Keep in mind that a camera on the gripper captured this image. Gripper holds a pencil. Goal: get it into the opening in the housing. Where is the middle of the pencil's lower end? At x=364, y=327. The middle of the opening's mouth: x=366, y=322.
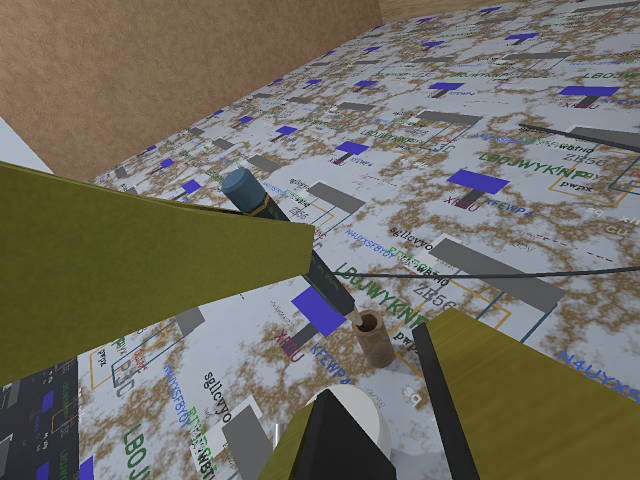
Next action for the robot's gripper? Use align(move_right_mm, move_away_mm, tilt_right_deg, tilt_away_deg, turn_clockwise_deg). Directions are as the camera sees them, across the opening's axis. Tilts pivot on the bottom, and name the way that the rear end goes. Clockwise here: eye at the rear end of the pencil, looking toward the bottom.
align(2.3, 2.3, 10, 5, 0)
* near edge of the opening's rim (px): x=370, y=330
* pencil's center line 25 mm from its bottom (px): x=342, y=302
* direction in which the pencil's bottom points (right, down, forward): [0.45, 0.60, 0.66]

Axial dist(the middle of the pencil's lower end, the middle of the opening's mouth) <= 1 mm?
yes
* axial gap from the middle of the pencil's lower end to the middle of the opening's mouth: 0.2 mm
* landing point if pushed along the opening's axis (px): x=364, y=327
